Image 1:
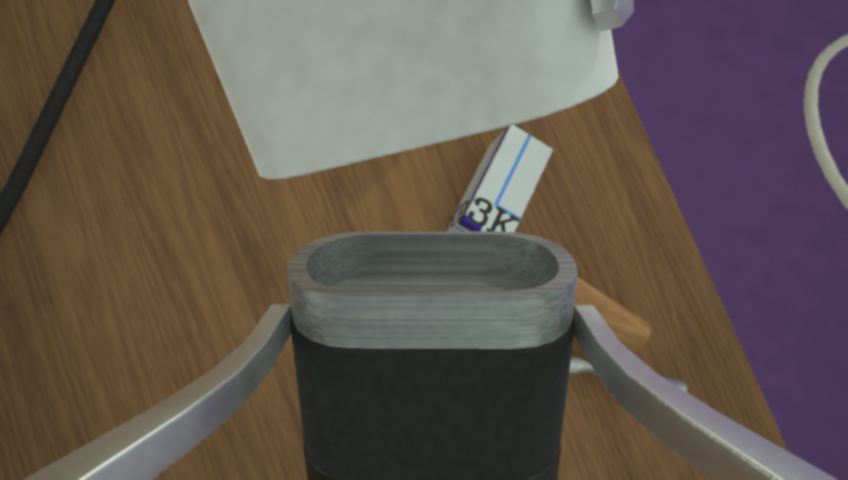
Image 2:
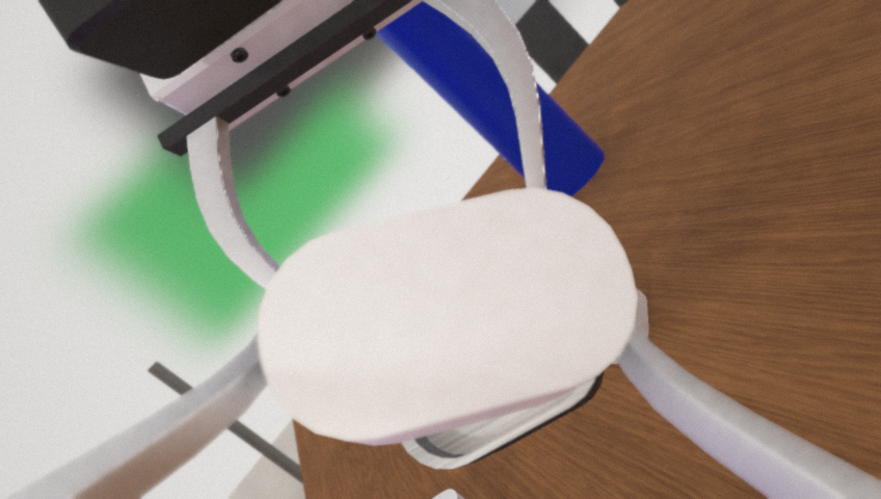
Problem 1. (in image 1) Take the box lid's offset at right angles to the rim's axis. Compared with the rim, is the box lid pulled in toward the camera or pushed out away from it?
Pulled in
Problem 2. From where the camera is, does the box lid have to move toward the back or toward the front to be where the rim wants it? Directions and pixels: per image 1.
back
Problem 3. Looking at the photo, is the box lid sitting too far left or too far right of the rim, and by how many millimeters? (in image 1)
Too far left, 0.6 mm
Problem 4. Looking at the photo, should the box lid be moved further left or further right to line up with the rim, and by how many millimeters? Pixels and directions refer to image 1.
Further right, 0.6 mm
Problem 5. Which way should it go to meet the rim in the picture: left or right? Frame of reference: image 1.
Right
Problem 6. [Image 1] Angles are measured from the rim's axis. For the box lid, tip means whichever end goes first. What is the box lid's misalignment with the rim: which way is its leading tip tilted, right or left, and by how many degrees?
Right, 16.1 degrees
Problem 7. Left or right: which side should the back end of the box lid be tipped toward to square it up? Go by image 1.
Right
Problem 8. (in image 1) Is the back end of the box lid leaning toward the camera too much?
No
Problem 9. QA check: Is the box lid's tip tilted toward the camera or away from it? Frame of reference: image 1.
The tip is tilted 2.0° toward the camera.
